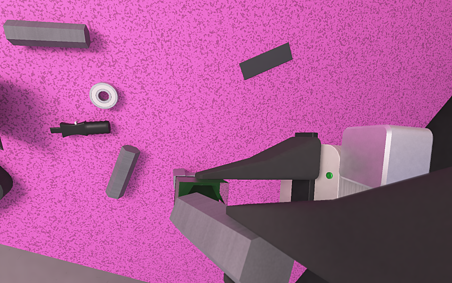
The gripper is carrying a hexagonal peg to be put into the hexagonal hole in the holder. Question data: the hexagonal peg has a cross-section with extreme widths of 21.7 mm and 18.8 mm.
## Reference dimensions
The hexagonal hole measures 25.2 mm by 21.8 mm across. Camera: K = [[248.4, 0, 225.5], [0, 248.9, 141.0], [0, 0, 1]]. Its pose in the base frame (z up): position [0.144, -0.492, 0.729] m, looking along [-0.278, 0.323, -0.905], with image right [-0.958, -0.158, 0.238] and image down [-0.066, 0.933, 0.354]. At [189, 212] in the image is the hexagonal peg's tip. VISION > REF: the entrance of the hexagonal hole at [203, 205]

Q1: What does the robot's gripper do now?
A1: Tilt the hexagonal peg's tail end 13.6° left, pivoting on its tip. Roll it 11.8° clockwise, as seen from its tail end. Move the hexagonal peg 8.8 mm right and 1.4 mm toward the top of the picture. Then push it straight in.
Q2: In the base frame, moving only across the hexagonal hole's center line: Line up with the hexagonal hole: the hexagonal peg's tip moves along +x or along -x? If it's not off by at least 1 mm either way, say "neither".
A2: -x
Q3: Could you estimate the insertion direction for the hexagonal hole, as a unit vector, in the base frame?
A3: [0.00, 0.35, -0.94]
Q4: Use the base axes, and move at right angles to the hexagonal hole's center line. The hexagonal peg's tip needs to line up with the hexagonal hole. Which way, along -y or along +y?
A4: -y
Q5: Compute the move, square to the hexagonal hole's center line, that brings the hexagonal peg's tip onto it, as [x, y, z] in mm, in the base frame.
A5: [-8.7, -1.8, -0.7]
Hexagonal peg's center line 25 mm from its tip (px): [211, 226]
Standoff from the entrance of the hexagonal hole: 7.6 mm
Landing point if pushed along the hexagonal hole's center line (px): [187, 208]
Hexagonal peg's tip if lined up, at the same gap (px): [206, 208]
